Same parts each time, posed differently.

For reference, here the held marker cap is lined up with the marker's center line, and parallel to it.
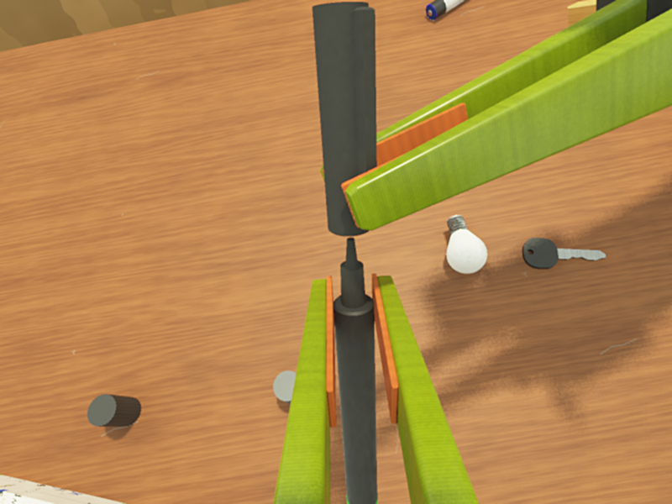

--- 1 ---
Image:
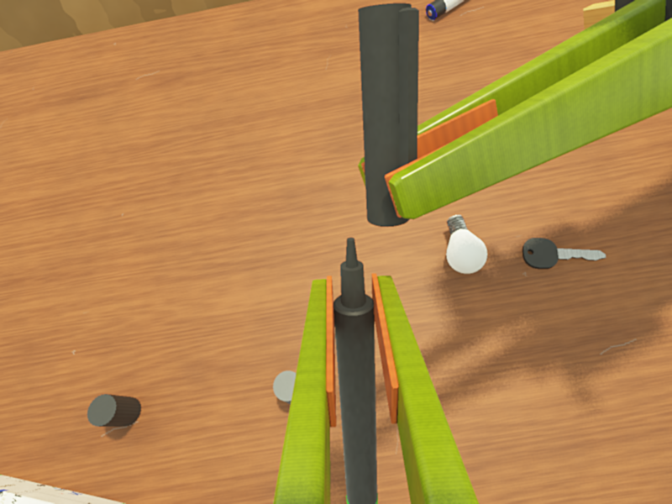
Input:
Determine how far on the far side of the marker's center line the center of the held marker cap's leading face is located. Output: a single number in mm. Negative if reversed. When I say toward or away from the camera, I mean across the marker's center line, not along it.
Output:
5.5

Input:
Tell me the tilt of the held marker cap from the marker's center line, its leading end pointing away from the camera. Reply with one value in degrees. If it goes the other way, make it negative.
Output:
-1
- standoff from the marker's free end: 2.8 mm

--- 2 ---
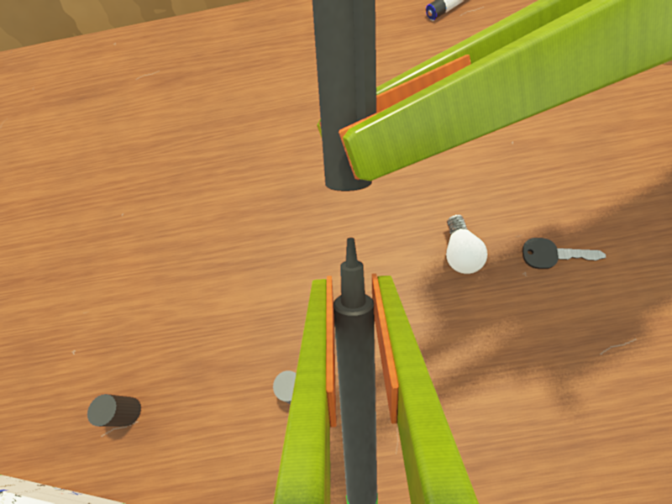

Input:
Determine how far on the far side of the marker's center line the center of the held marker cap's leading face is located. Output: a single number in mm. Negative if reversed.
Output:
0.0

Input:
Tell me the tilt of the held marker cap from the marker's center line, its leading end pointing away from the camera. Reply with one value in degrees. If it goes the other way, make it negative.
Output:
0
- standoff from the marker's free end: 14.0 mm

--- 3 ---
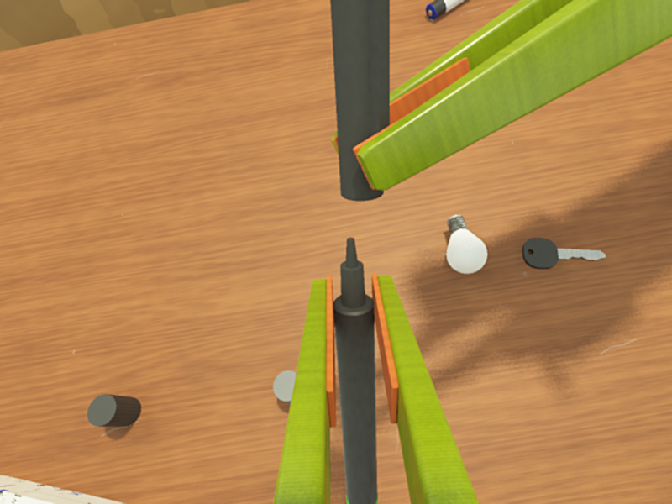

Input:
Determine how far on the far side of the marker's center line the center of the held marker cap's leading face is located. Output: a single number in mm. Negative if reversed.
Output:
7.1

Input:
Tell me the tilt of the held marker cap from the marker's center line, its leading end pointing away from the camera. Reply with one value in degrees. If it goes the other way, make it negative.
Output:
0
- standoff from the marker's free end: 9.1 mm

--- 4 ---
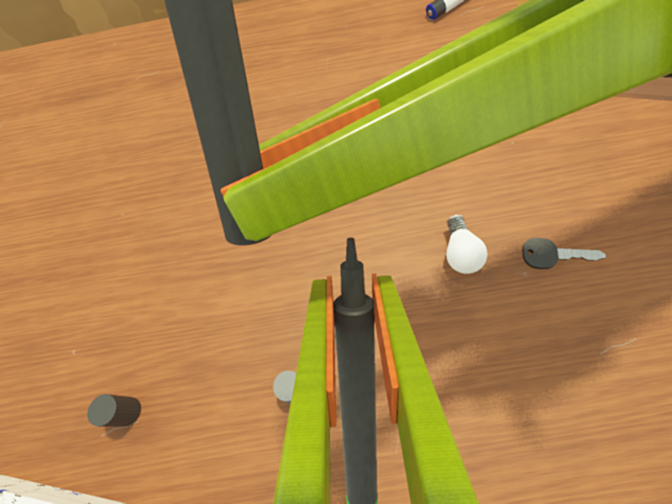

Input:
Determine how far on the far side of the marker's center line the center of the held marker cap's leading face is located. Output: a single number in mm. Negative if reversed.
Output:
-5.5

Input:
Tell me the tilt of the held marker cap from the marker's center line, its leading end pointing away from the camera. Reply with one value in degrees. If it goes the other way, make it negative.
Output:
3
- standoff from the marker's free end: 6.1 mm

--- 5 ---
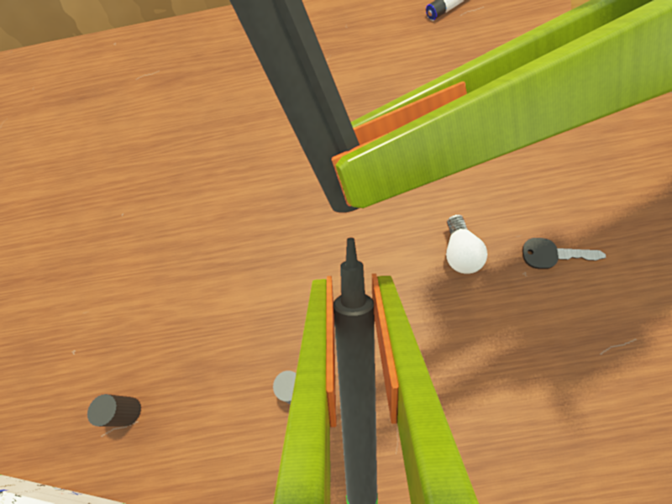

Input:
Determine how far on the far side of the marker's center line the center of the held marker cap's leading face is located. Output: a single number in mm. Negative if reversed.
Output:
-1.6

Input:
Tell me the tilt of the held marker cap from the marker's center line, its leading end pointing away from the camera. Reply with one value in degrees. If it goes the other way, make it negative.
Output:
10
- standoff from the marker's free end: 10.8 mm

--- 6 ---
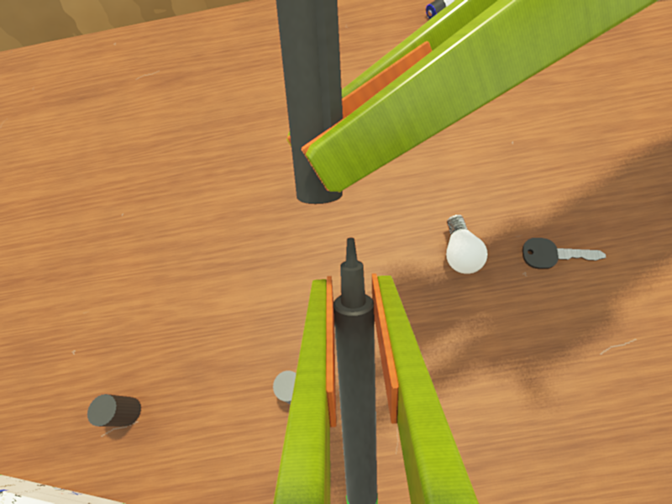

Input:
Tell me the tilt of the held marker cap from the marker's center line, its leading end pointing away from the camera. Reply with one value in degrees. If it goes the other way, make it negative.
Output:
0
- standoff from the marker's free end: 11.4 mm

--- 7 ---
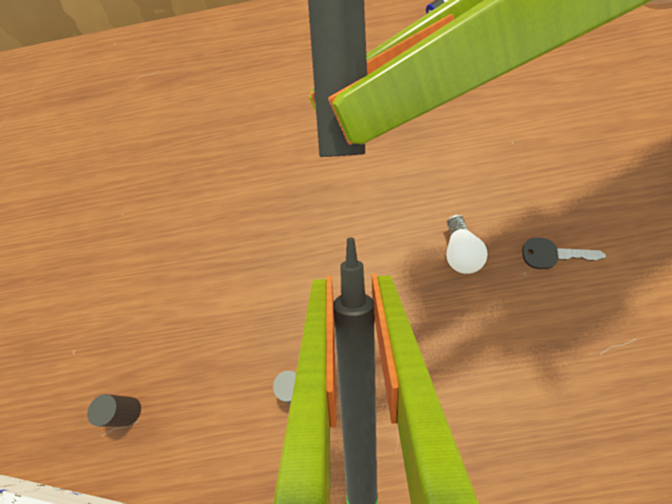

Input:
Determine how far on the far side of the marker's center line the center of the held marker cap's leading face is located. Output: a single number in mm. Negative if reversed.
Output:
3.8

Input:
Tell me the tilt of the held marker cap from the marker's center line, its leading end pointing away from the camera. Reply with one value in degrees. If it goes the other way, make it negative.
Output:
-12
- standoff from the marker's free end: 19.9 mm
